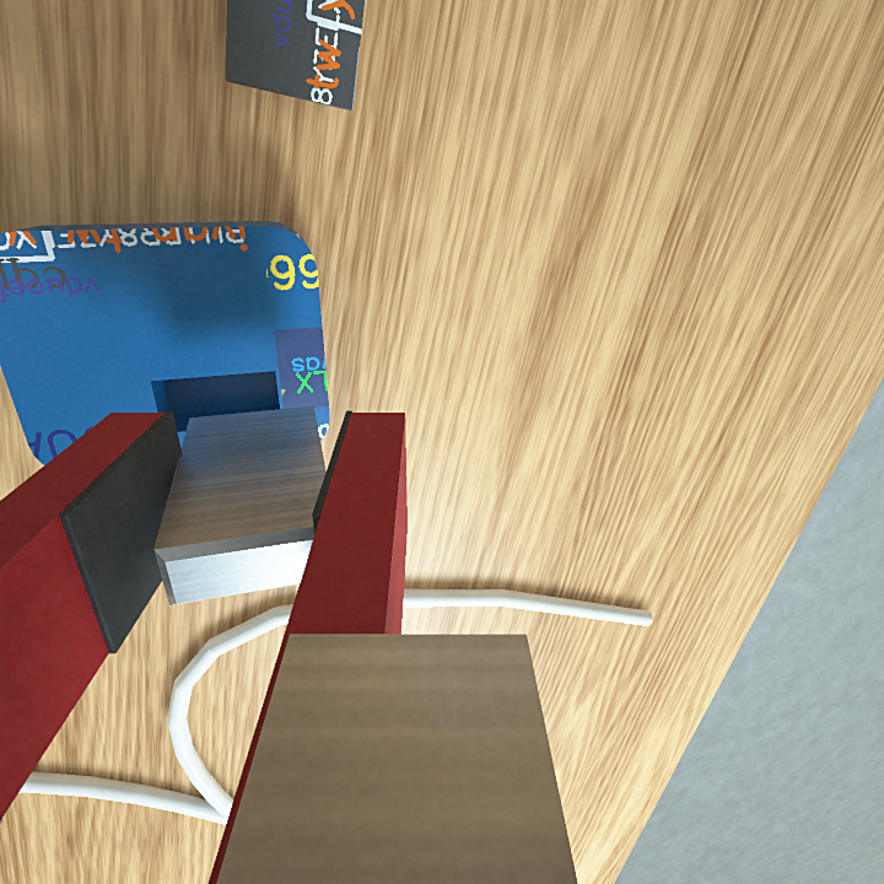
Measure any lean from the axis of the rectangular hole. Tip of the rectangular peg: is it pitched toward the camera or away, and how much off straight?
Toward, 2°
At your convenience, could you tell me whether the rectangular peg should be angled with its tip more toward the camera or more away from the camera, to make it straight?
Away
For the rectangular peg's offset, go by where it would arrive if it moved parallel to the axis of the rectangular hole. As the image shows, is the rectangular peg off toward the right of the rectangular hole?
Yes
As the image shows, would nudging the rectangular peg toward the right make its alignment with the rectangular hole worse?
Yes
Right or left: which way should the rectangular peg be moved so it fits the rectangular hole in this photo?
left
